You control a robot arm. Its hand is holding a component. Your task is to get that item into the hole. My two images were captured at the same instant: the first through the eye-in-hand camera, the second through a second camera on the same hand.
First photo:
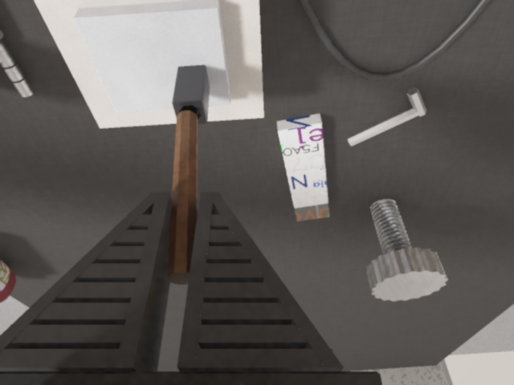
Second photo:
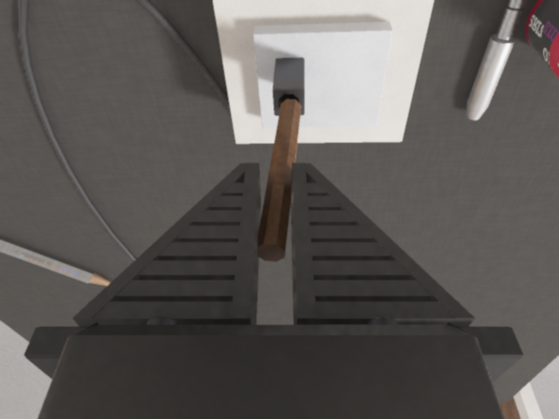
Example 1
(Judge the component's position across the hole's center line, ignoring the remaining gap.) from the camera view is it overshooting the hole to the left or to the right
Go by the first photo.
to the left

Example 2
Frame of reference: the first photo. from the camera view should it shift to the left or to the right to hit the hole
to the right

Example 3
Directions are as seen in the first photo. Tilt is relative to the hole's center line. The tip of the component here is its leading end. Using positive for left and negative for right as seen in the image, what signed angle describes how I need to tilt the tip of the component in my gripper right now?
-3°
